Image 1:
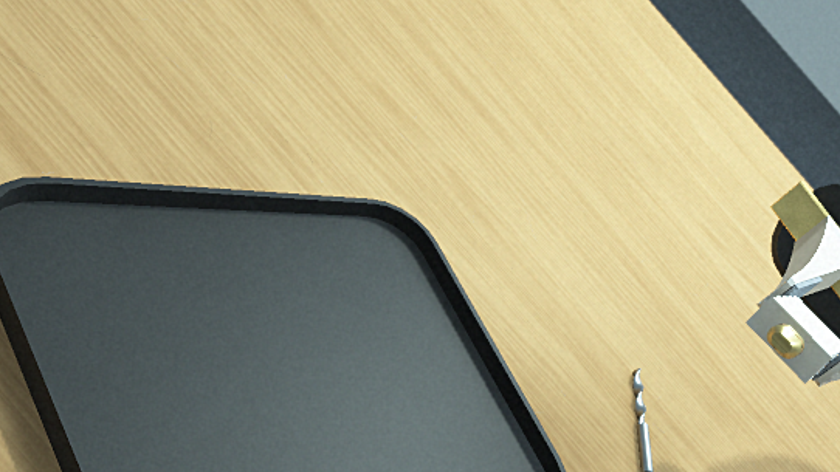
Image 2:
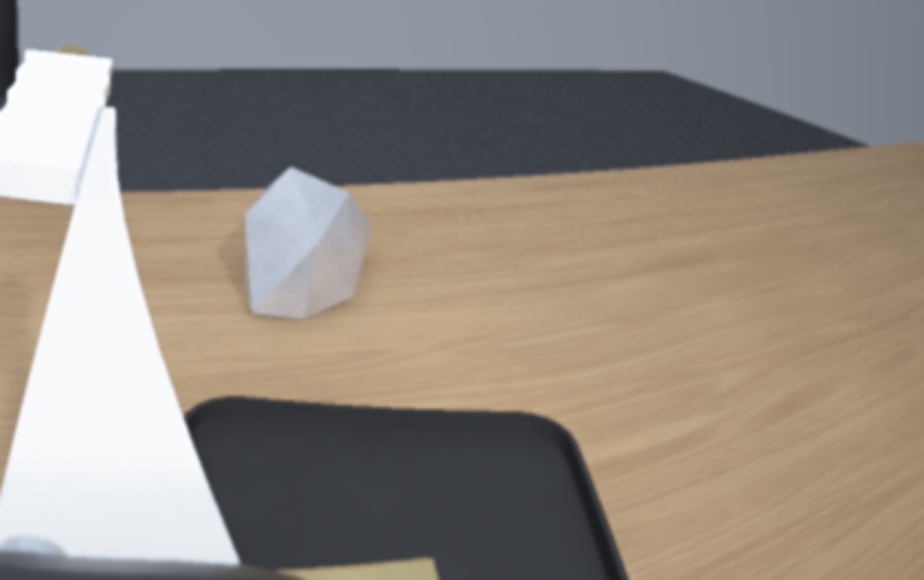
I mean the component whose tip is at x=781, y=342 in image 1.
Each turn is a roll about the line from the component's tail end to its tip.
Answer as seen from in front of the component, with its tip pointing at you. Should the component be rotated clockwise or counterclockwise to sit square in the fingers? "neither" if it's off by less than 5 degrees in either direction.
Clockwise

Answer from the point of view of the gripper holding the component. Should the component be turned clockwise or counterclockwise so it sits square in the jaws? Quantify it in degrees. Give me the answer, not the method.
7 degrees counterclockwise

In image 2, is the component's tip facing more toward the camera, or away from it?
Away
